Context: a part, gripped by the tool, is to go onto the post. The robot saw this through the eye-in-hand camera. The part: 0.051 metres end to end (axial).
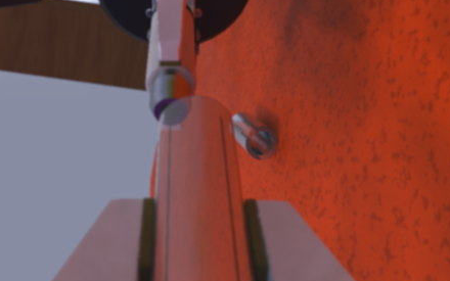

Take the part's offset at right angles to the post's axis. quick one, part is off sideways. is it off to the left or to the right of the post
to the right
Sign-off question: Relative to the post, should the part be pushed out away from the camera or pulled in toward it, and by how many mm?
Out away from the camera, 13 mm
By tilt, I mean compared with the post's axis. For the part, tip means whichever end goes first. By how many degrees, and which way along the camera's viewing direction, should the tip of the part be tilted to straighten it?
2.6° away from the camera
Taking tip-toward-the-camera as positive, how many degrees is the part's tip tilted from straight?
2.6 degrees
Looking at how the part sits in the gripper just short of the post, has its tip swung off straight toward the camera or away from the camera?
Its tip has swung 2.6° toward the camera.
